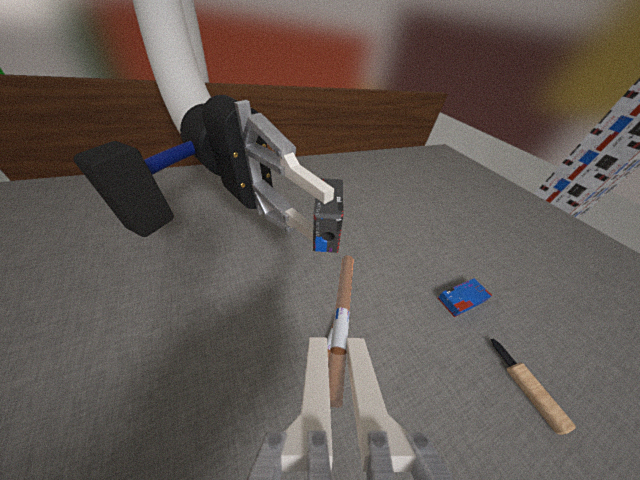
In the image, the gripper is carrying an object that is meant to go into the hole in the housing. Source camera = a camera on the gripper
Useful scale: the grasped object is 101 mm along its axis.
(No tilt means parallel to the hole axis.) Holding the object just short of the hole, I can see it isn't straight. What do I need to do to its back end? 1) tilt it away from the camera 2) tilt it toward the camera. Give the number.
1
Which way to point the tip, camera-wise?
Toward the camera.
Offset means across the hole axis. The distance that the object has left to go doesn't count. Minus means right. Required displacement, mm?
15.7 mm
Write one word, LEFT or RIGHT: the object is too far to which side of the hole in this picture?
RIGHT
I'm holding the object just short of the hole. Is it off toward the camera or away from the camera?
It's off away from the camera.
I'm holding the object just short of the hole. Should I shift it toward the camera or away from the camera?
I should shift it toward the camera.
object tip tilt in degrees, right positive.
6
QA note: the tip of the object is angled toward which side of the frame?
Right
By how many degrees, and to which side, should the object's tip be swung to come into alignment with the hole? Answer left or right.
6 degrees, left
